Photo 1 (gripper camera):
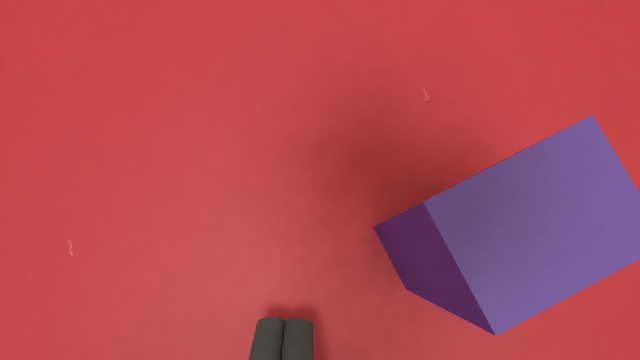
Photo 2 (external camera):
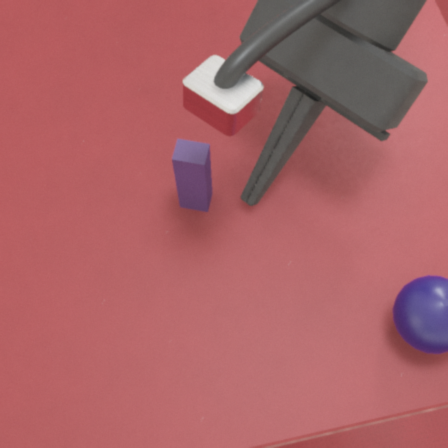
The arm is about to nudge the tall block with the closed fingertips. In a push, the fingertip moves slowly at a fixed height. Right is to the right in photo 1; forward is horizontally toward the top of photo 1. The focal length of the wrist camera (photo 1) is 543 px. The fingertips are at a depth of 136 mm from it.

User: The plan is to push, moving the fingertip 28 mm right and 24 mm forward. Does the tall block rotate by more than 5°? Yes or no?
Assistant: Yes

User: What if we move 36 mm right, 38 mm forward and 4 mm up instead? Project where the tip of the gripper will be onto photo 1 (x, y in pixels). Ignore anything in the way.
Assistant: (428, 178)
